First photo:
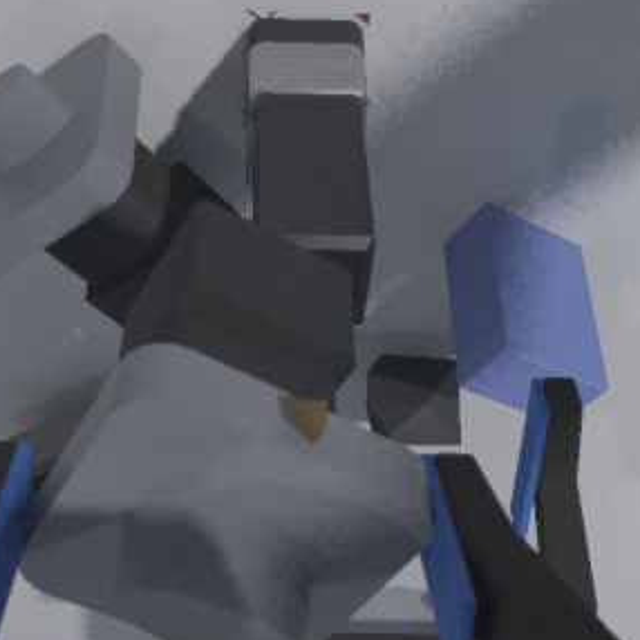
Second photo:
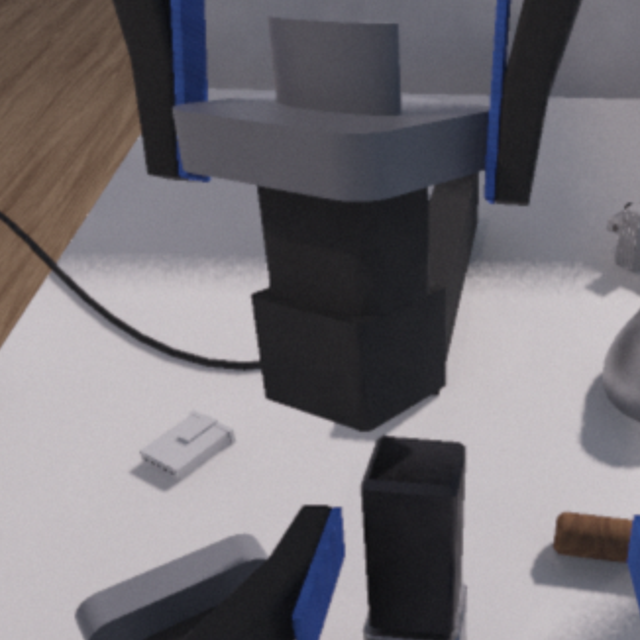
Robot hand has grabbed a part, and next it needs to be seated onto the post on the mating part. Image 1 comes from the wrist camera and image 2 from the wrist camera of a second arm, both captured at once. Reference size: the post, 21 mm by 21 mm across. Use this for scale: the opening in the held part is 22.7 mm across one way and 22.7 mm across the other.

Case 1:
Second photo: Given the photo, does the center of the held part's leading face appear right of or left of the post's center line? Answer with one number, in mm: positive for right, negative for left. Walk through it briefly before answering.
Leading end at (357, 391), post at (415, 459)
Gap along the axis ≈ 11.7 mm
Pushed straight on, it lands at (360, 437)
Its miss has a component of 54.1 px left
Scale that way ≈ 4.49 px/mm
Offset = 54.1 / 4.49 = 12.0 mm
So: -12.0

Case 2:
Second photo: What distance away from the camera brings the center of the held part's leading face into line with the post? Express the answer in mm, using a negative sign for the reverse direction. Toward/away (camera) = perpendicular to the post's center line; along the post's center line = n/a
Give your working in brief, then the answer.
The second photo: leading end at (357, 391), post at (415, 459)
The first photo: leading end at (236, 298), post at (312, 288)
Let g be the gap along the axis, d the offset away from the second photo's camera, and s the offset to the right in the second photo
s ≈ -12.1 mm
In the second photo it looks 14.9 mm out along the axis: 0.83 g + 0.56 d + 0.02 s = 14.9
In the first photo it looks 1.0 mm out along the axis: 0.65 g - 0.76 d - 0.07 s = 1.0
Solving: g = 11.7 mm, d = 9.8 mm
So: -9.8

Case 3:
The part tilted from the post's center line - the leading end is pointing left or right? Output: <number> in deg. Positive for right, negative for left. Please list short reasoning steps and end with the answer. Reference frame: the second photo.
Leading end at (357, 391)
50 mm back along its center line: (339, 141)
If it were straight, that would be at (342, 146)
The difference has a component of 3.8 px left
At about 5.54 px/mm, that's 3.8 / 5.54 = 0.7 mm
Its back end leans asin(0.7 / 50) = 1° that way, so its leading end points right
So: 1

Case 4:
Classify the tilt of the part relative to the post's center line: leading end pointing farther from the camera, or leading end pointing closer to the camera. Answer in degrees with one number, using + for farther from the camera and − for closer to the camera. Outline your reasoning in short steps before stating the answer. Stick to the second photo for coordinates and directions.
If it were straight, the part would be seen about 61° from end-on
It's seen about 65° from end-on
Its back end leans 65 - 61 = 4° farther from the camera, so its leading end points closer to the camera
So: -4

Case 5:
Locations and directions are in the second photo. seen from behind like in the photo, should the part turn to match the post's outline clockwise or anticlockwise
anticlockwise

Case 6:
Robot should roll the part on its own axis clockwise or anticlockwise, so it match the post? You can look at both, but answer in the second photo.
anticlockwise

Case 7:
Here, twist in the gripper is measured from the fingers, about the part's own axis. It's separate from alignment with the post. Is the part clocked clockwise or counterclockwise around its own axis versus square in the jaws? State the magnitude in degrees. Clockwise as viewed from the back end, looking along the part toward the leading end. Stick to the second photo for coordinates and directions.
Clockwise, 28°
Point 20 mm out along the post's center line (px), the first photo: (315, 366)
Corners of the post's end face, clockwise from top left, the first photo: (265, 247), (366, 250), (355, 326), (261, 323)
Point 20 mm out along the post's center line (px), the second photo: (414, 378)
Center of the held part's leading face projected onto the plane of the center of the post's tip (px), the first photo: (237, 254)
